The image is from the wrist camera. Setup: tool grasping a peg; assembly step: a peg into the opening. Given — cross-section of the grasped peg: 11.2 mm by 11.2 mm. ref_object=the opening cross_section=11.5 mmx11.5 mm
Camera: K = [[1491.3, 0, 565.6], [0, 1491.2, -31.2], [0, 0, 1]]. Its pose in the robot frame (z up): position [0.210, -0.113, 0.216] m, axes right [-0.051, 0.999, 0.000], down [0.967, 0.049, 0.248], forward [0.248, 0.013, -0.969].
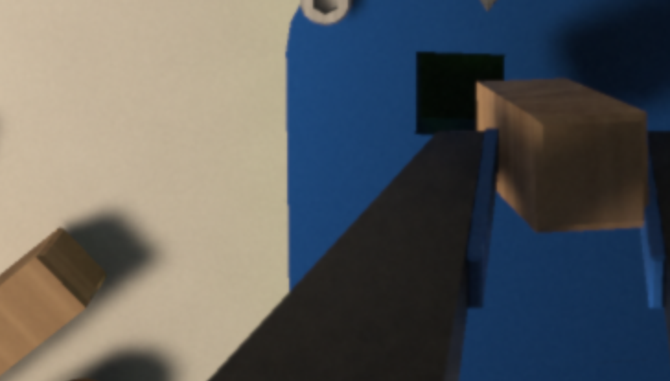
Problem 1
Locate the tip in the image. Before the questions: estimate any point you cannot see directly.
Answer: (521, 124)
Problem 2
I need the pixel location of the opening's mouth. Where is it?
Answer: (459, 94)
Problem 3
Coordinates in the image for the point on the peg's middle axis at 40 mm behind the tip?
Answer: (586, 168)
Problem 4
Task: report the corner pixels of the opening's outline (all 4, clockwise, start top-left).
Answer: (416, 51), (504, 54), (502, 137), (415, 134)
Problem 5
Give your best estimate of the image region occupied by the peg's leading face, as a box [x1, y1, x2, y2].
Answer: [481, 83, 560, 164]
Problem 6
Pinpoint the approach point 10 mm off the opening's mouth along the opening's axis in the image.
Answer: (454, 121)
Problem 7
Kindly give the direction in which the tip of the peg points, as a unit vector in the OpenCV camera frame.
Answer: [-0.19, -0.01, 0.98]
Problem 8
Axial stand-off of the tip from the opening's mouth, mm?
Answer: 9.4 mm
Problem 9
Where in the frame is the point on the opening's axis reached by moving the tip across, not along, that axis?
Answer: (454, 119)
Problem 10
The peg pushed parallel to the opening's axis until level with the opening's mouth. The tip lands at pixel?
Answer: (523, 99)
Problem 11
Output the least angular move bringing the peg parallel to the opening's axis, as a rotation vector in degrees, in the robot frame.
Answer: [10, 14, 0]
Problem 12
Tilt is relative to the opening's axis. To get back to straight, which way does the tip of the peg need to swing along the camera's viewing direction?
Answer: Toward the camera
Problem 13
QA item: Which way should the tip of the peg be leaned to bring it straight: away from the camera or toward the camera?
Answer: The tip should be leaned 15.4° toward the camera.
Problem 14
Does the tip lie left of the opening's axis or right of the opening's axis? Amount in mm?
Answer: right, 8.3 mm
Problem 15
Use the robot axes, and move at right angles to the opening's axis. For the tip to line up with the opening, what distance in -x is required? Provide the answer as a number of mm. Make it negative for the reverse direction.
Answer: 0.2
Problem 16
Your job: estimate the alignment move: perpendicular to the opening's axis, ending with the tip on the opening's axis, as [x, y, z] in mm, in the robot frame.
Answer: [-0.2, -8.4, 0.0]
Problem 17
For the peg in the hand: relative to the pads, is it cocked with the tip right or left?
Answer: left
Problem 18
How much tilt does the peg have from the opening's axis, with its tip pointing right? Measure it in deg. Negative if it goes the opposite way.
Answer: -8.8
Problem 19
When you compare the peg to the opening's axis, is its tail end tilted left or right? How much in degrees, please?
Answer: right, 8.8°
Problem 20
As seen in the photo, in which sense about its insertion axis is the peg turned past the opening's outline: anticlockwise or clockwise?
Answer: anticlockwise
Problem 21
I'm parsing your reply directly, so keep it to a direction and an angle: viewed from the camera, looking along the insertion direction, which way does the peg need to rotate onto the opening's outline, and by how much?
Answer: clockwise 2.0°
